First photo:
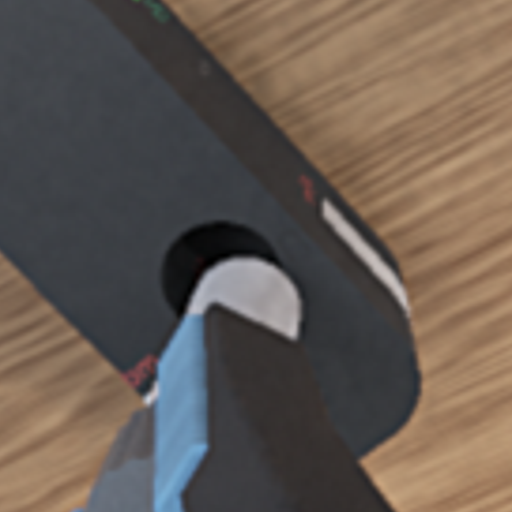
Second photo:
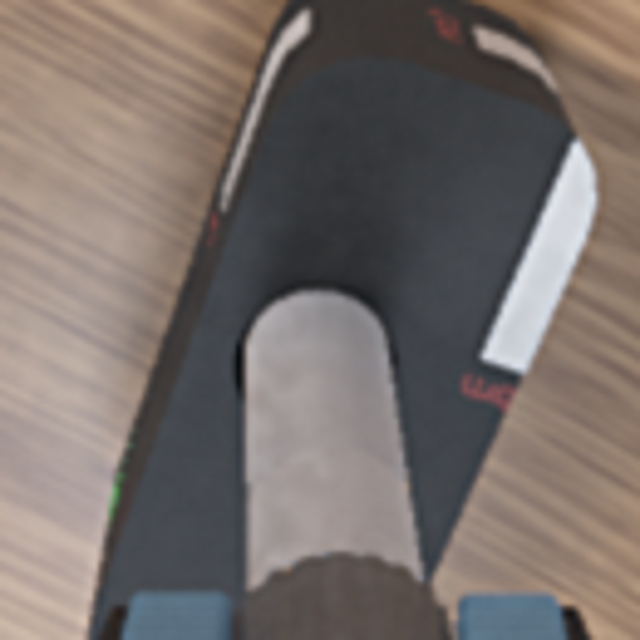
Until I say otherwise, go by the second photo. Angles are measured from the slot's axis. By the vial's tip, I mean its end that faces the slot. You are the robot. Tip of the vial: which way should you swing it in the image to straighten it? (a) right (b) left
a
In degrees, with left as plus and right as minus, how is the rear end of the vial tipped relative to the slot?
-2°
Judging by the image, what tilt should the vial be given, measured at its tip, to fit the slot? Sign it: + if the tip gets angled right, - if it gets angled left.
2°
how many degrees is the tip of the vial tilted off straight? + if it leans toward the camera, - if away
+5°
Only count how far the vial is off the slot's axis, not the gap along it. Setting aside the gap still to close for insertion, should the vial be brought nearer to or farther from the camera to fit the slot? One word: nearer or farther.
farther
